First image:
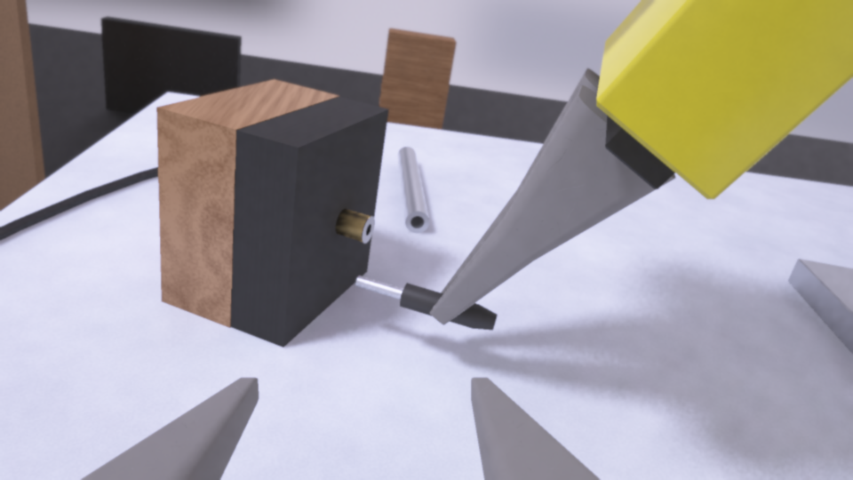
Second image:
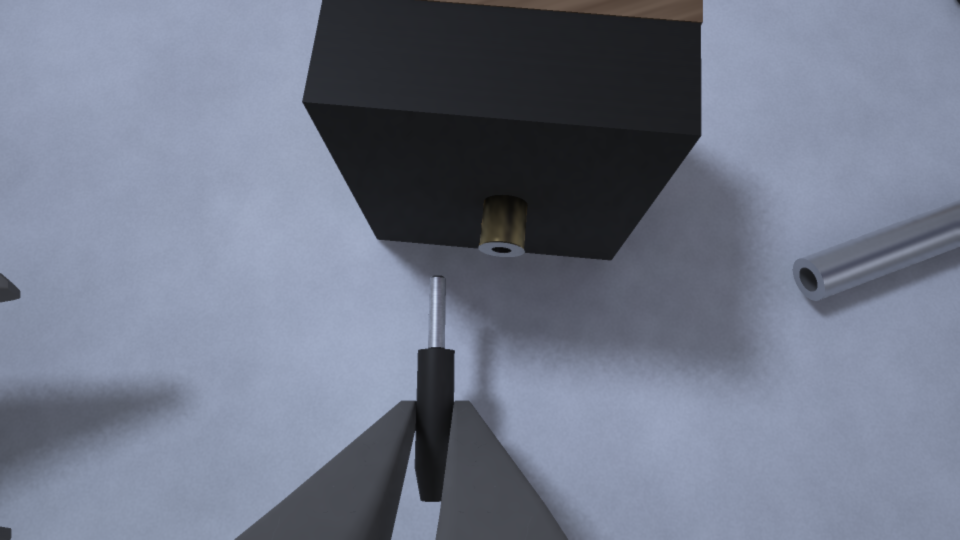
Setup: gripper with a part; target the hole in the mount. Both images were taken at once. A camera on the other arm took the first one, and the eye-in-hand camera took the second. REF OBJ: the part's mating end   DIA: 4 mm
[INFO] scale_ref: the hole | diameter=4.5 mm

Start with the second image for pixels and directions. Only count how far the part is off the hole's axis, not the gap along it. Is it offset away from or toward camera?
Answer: Away

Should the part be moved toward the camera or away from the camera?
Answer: toward the camera

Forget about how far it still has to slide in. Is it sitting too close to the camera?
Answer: No

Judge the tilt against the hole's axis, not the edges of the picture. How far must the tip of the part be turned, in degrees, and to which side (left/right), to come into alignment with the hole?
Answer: 5 degrees, right

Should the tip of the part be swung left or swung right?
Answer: It should be swung right.

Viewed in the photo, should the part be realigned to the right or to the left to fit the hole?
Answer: Right

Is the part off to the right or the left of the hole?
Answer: It's off to the left.

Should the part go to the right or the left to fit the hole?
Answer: It should go to the right.
